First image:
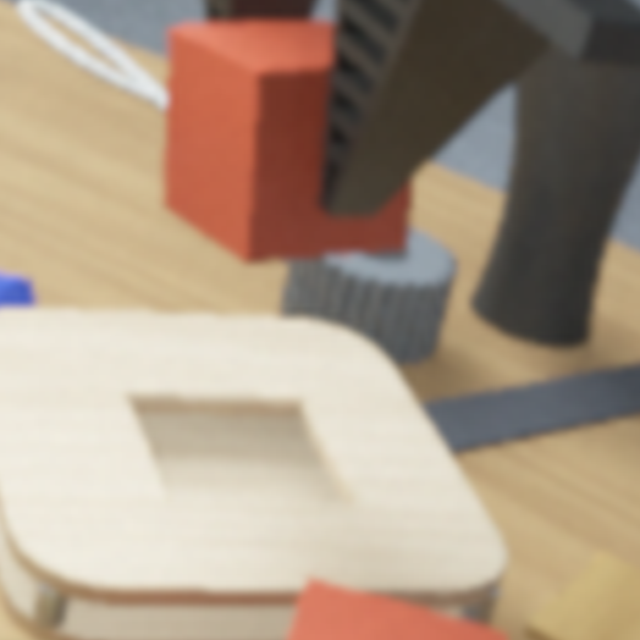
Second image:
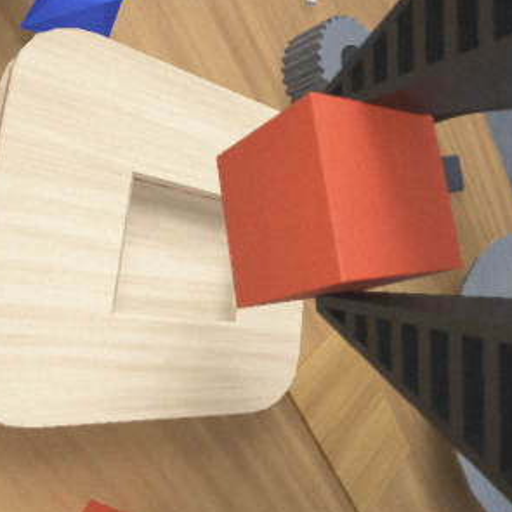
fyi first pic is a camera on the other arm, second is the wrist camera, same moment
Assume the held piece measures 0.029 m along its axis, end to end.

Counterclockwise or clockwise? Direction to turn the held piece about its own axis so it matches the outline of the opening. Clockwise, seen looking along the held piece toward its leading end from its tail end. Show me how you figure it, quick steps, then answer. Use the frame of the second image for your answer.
Across its leading end, its midline runs from [279, 162] to [300, 300]
Matched to the opening, that would run from [290, 164] to [289, 300]
So it's rolled about 11° counterclockwise
=> clockwise
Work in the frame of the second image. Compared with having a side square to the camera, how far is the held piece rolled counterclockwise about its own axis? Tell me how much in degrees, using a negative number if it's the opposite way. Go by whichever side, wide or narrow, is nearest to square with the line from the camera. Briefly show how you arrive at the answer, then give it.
Across its leading end, its midline runs from [279, 162] to [300, 300]
Square to the camera, that would run from [262, 163] to [316, 294]
So it's rolled about 17° clockwise
=> -17
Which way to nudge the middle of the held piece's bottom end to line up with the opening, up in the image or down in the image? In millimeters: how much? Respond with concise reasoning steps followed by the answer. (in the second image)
Leading end at [289, 229], opening at [189, 253]
Gap along the axis ≈ 38.7 mm
Pushed straight in, it lands at [190, 245]
Its miss has a component of 7.9 px up in the image
Scale that way ≈ 4.05 px/mm
Offset = 7.9 / 4.05 = 2.0 mm
=> down, 2.0 mm
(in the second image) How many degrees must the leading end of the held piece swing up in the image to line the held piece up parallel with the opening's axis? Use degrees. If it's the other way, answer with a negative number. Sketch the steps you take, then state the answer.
Leading end at [289, 229]
20 mm back along its center line: [356, 202]
If it were straight, that would be at [362, 217]
The difference has a component of 15.9 px up in the image
At about 5.79 px/mm, that's 15.9 / 5.79 = 2.7 mm
Its tail end leans asin(2.7 / 20) = 8° that way, so its leading end points down in the image
=> 8
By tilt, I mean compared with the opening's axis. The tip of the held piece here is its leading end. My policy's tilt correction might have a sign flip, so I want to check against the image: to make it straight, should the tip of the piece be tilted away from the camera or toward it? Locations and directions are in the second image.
The tip should be tilted toward the camera.
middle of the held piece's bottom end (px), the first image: [283, 227]
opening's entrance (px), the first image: [242, 446]
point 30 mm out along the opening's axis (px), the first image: [277, 283]
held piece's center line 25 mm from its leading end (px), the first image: [293, 70]
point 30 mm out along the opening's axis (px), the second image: [262, 243]
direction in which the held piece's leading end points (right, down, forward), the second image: [-0.67, 0.23, 0.70]
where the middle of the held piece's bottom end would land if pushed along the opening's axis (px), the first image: [238, 439]
